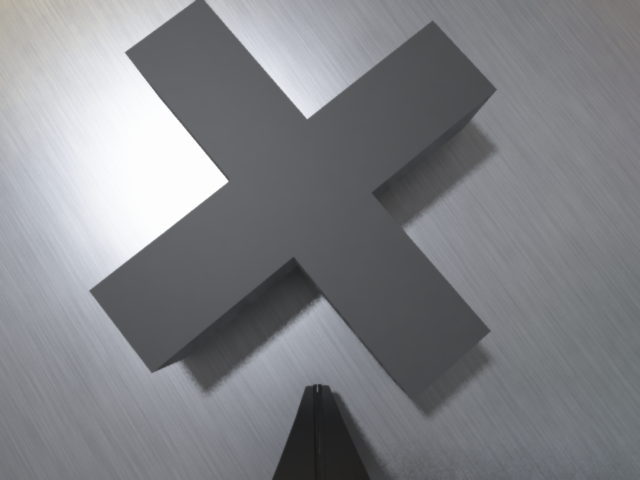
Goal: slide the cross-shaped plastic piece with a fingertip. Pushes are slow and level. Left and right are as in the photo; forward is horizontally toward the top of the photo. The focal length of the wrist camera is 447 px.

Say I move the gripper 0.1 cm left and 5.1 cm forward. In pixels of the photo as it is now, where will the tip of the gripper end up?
(315, 234)

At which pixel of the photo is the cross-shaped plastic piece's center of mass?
(302, 198)

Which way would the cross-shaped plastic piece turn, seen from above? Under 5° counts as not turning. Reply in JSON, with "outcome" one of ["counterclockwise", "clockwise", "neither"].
{"outcome": "counterclockwise"}

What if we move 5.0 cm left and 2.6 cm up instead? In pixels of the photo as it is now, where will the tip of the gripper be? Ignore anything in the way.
(122, 413)
